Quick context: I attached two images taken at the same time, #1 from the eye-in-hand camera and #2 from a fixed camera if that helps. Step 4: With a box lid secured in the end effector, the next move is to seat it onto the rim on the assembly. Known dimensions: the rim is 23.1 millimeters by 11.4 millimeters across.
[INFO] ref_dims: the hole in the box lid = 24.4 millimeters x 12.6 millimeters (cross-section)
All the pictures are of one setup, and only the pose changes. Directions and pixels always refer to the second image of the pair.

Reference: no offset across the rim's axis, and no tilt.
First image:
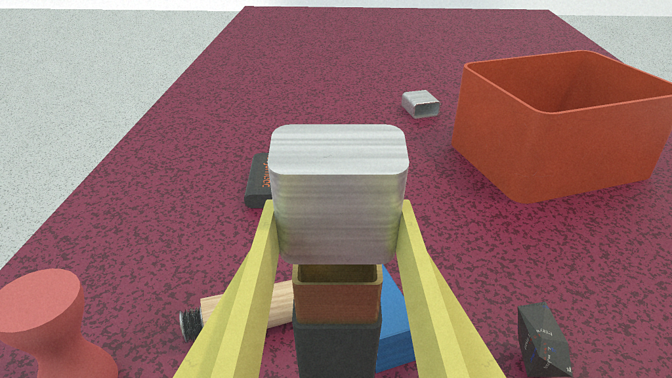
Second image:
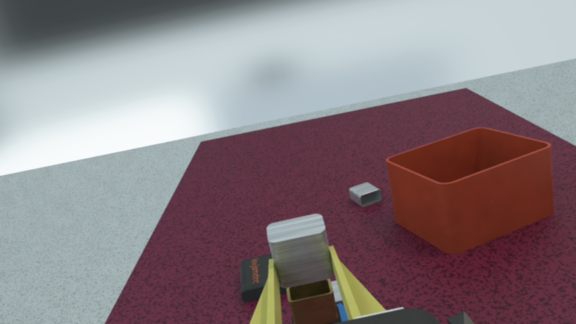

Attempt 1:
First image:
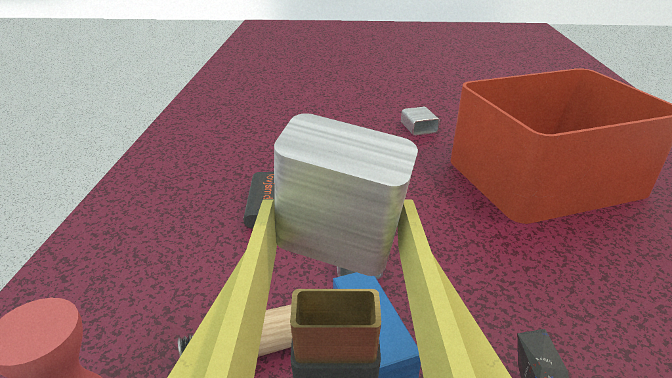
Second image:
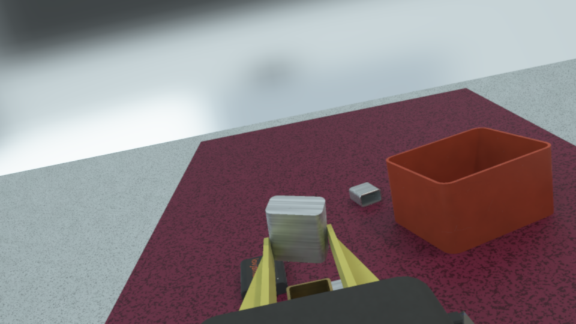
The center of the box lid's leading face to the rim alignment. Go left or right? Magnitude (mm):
0 mm
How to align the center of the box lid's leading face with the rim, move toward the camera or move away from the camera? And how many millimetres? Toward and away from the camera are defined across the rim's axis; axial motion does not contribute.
7 mm toward
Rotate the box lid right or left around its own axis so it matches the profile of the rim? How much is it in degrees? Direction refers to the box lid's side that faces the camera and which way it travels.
18 degrees right
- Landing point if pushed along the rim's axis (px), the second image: (307, 280)
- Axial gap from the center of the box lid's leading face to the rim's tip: 19 mm

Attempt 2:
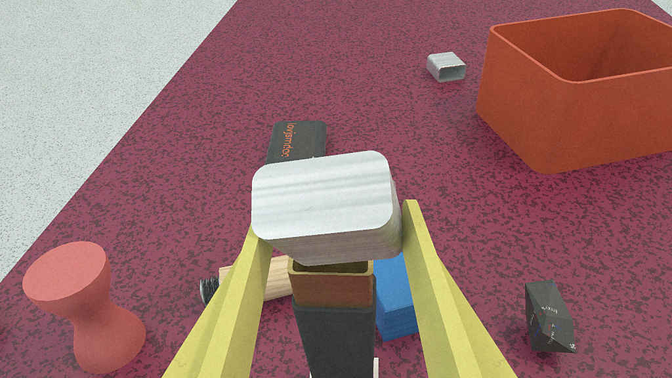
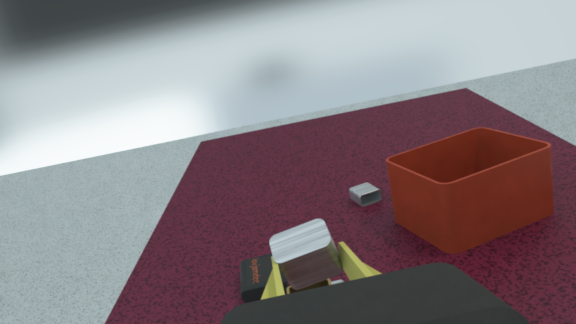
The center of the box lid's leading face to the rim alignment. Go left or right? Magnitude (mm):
5 mm left
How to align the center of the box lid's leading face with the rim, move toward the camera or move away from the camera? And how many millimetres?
1 mm away
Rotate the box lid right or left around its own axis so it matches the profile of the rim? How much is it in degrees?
3 degrees left
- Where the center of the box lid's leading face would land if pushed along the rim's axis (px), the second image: (319, 289)
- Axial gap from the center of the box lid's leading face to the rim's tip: 14 mm

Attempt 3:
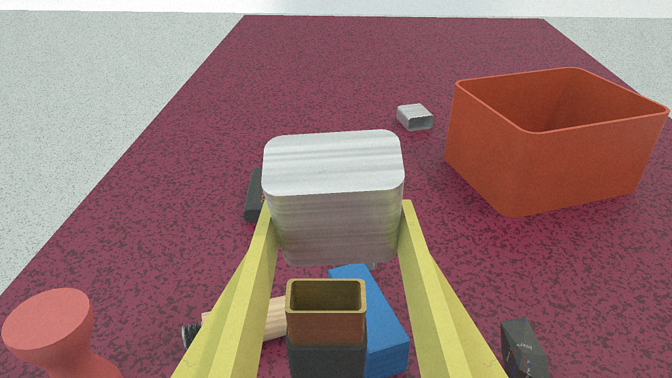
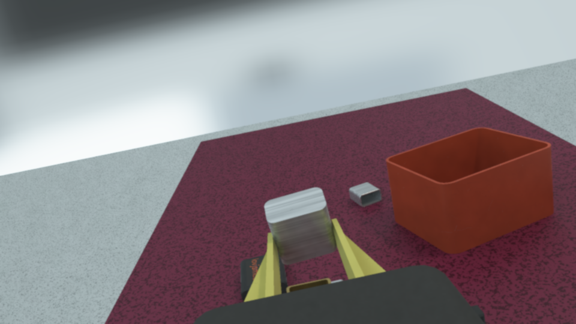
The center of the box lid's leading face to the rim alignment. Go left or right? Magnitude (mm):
4 mm left
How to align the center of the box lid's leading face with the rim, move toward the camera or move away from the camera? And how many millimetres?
1 mm away
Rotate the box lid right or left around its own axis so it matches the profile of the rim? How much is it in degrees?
1 degree left
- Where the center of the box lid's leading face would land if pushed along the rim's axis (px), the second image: (316, 289)
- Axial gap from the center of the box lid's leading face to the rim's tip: 28 mm

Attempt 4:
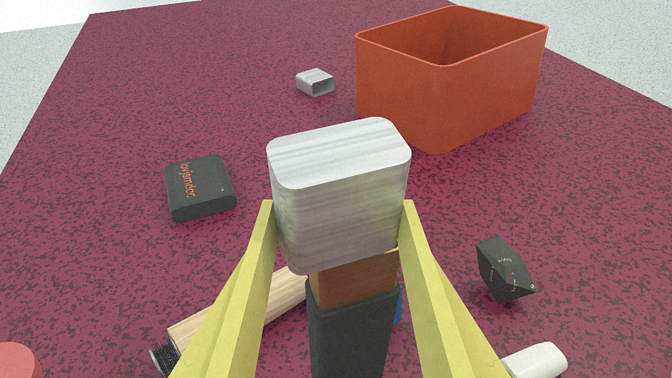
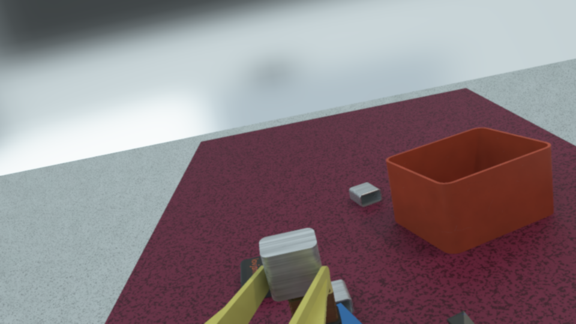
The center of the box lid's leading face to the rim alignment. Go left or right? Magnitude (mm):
5 mm right
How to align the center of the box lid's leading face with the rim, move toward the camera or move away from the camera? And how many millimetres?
0 mm
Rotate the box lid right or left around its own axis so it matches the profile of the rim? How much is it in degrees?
0 degrees
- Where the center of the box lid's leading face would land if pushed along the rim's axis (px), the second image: (299, 292)
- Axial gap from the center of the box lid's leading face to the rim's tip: 4 mm
